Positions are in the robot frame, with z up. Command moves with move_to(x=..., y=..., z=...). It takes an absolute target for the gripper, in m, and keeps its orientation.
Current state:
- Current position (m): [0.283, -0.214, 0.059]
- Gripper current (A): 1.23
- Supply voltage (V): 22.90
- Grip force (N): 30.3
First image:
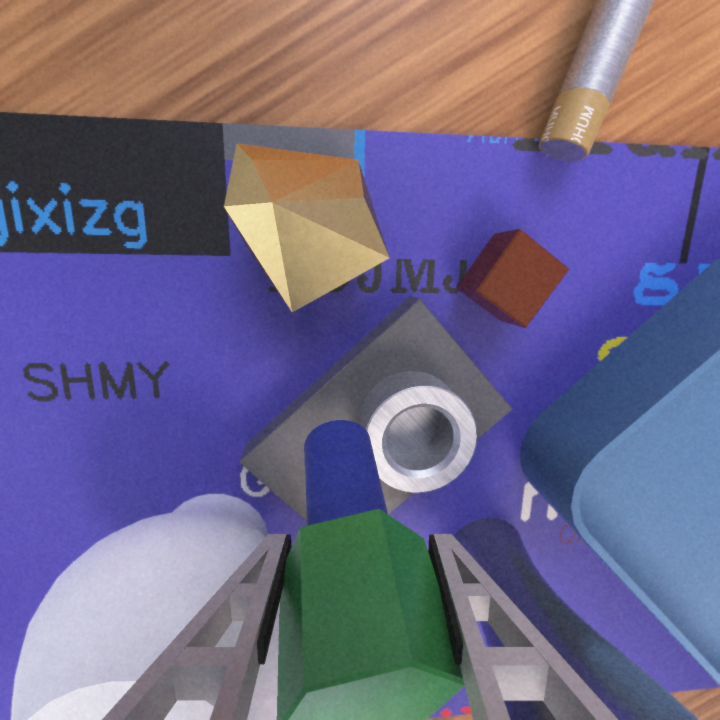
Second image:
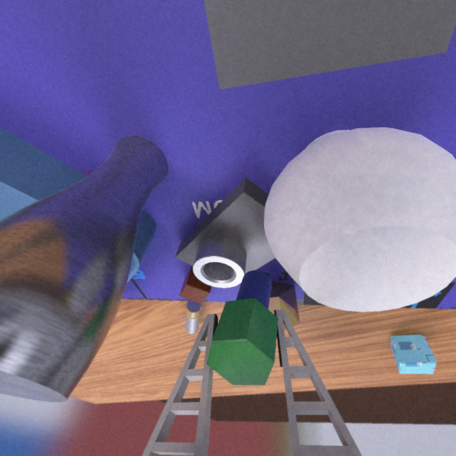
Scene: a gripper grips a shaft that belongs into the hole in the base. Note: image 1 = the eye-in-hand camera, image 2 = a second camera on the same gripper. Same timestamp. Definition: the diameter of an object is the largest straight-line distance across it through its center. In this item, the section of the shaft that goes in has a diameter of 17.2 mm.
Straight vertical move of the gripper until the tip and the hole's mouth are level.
move_to(x=0.283, y=-0.214, z=0.054)

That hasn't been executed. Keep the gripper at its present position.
move_to(x=0.283, y=-0.214, z=0.059)

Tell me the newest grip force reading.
30.3 N
